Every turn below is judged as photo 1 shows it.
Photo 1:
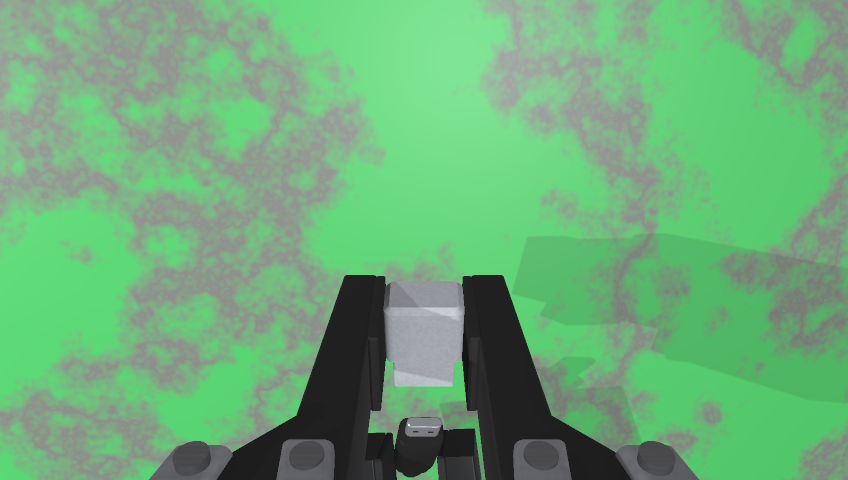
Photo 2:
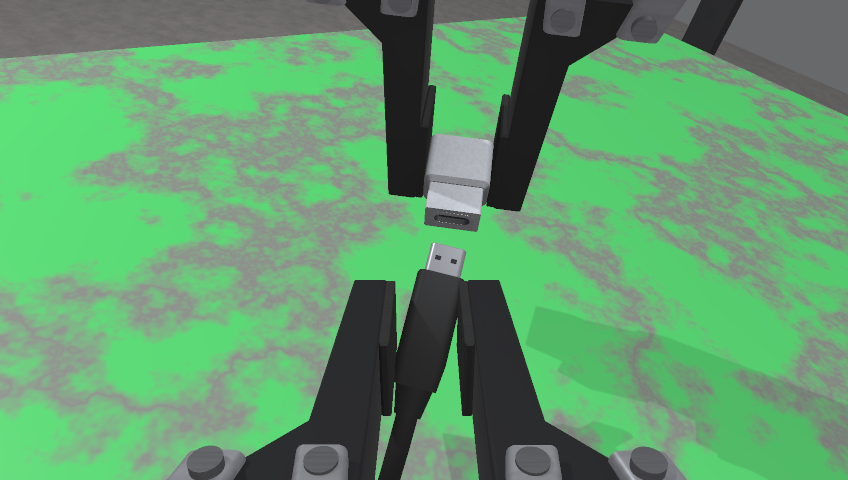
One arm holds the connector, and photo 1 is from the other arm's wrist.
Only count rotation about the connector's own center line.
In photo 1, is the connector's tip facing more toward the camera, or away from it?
toward
